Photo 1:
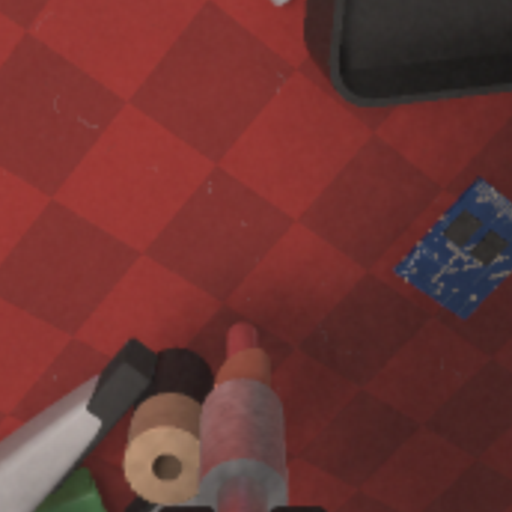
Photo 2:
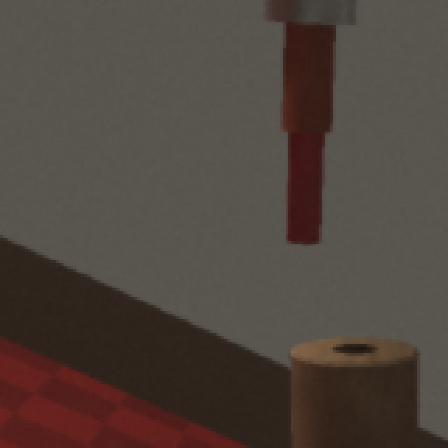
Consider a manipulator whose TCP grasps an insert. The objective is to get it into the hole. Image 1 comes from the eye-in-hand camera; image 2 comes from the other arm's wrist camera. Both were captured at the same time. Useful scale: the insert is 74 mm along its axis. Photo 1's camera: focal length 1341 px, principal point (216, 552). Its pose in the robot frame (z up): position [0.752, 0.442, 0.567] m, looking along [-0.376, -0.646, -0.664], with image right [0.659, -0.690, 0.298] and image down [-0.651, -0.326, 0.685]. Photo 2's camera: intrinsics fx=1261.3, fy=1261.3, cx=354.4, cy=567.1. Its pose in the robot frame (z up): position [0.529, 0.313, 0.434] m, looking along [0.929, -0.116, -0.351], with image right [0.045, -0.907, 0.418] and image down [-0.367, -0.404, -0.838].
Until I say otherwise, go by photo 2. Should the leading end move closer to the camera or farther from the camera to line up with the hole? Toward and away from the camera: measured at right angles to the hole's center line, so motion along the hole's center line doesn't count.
Closer
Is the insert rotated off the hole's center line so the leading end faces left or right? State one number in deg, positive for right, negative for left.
-3
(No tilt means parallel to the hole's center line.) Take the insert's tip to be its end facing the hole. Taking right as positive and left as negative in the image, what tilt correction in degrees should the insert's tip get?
3°
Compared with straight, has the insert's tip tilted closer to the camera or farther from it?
Farther from the camera.
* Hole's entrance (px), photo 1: (167, 467)
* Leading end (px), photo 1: (242, 335)
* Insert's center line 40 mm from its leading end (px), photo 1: (242, 464)
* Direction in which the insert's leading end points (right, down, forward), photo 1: [0.02, -0.55, 0.84]
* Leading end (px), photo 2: (303, 241)
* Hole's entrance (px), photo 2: (354, 349)
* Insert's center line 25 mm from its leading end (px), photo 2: (309, 35)
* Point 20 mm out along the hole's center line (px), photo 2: (354, 164)
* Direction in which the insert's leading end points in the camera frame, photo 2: [-0.05, 0.91, 0.42]
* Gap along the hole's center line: 8 mm
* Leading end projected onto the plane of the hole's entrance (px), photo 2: (304, 305)
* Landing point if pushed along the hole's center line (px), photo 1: (242, 317)
